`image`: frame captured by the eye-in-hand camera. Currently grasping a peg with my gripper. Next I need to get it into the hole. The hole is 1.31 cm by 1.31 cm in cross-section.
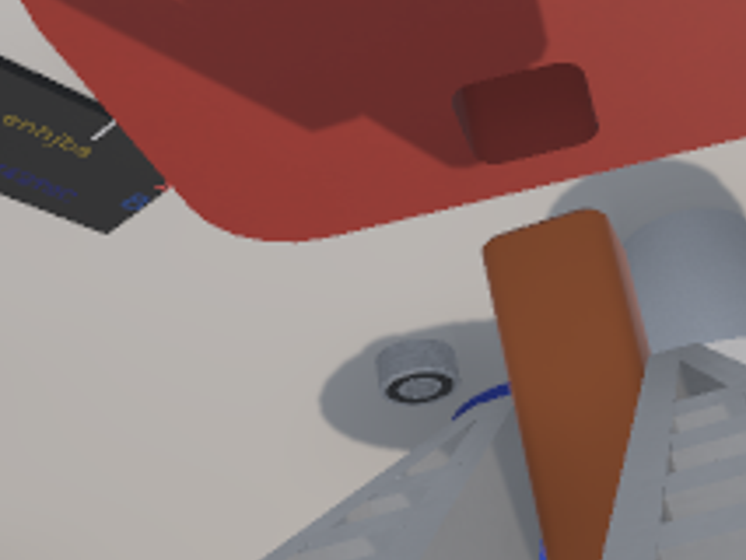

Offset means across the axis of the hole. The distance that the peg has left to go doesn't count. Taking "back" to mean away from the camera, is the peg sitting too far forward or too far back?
too far back
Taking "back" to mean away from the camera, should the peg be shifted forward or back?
forward
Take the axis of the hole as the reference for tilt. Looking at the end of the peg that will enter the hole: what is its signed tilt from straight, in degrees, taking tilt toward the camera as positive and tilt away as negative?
3°
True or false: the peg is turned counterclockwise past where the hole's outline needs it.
True
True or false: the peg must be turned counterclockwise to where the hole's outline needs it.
False
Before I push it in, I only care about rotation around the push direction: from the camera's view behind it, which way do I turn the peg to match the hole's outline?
Clockwise
